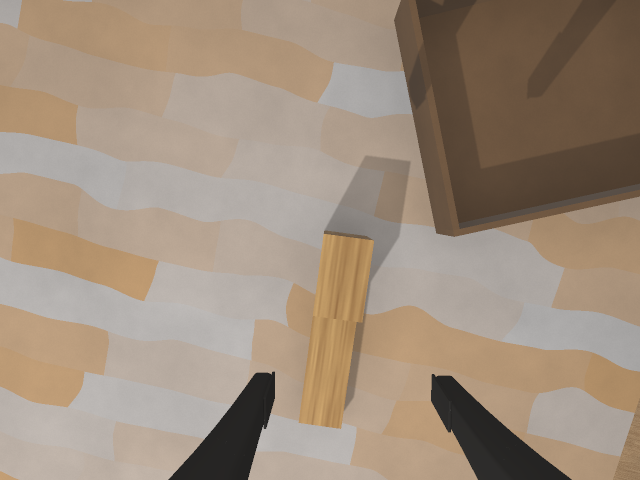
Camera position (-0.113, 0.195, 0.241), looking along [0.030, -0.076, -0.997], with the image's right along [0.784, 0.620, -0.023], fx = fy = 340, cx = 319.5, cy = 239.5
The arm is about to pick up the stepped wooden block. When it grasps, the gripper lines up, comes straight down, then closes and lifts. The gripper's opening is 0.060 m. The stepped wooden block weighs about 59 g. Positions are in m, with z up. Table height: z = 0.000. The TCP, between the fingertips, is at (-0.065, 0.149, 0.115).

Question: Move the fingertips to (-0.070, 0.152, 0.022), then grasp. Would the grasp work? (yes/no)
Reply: yes

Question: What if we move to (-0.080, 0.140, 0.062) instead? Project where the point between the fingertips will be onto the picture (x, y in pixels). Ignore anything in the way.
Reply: (312, 331)

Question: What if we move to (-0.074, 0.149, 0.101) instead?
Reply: (333, 356)

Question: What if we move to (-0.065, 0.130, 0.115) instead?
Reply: (322, 422)

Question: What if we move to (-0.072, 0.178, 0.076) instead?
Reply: (371, 293)

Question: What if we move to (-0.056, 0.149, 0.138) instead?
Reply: (380, 440)

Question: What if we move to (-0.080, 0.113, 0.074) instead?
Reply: (278, 381)
